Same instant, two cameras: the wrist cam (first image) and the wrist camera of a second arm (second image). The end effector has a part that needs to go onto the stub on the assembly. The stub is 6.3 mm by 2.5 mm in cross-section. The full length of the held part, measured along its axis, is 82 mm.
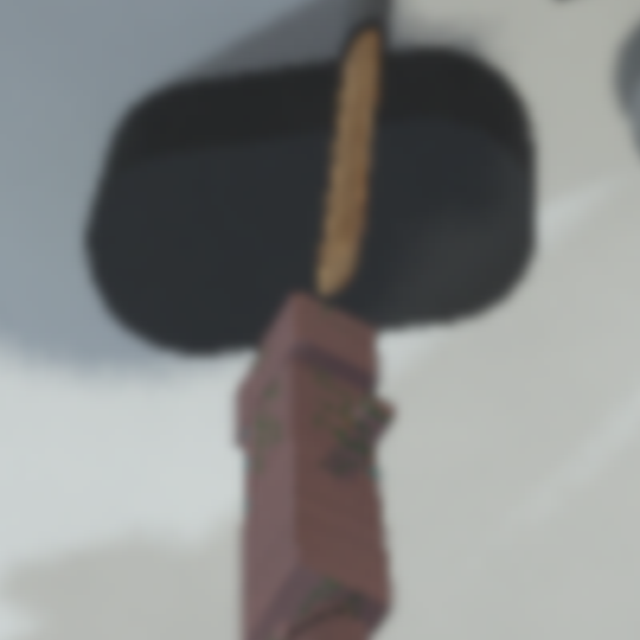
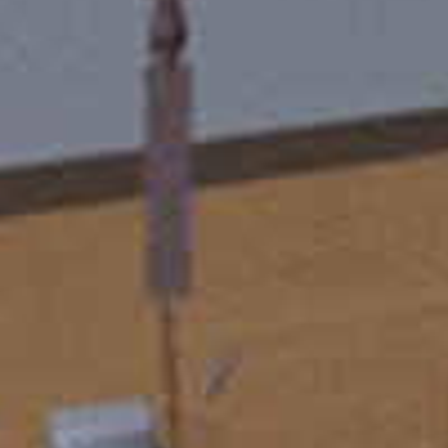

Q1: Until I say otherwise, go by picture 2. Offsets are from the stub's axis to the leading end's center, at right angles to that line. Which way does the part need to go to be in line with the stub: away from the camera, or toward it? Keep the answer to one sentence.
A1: It needs to go away from the camera.
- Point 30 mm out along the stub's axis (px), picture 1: [319, 444]
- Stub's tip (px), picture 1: [338, 270]
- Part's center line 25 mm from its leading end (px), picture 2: [168, 164]

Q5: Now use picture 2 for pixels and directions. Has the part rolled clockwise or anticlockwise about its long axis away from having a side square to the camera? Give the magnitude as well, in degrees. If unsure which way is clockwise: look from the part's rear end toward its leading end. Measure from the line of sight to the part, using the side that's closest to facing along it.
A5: Can't tell exactly from this view: probably between 5 degrees clockwise and 28 degrees anticlockwise. A closer look or another angle would help.
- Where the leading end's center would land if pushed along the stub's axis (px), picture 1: [308, 334]
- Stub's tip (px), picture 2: [165, 305]
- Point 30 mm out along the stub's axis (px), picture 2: [155, 159]
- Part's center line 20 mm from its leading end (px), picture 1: [310, 476]
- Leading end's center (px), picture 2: [168, 291]

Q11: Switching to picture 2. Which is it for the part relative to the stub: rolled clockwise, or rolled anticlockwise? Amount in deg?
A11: 4 degrees clockwise

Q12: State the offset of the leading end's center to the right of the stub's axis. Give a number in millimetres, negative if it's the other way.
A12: 0.8
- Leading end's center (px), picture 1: [304, 362]
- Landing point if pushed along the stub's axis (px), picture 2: [169, 316]

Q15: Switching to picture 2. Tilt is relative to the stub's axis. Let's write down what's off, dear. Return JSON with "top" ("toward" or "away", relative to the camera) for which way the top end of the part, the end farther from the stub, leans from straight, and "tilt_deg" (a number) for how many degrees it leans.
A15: {"top": "away", "tilt_deg": 4}

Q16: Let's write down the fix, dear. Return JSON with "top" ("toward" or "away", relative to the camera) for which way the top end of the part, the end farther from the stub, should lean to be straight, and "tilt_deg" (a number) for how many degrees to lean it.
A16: {"top": "toward", "tilt_deg": 4}
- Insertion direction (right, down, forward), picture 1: [0.00, -0.62, 0.78]

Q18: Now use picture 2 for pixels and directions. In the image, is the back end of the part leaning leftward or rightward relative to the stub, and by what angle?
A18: Rightward, 4°
